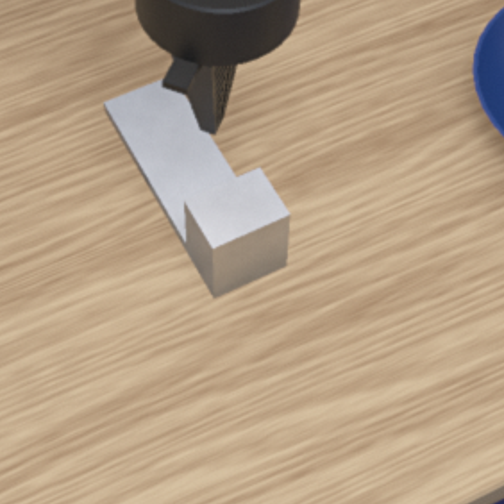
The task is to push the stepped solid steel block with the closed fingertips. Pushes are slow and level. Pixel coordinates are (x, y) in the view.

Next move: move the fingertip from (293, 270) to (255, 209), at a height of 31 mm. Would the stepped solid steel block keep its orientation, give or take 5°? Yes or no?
No
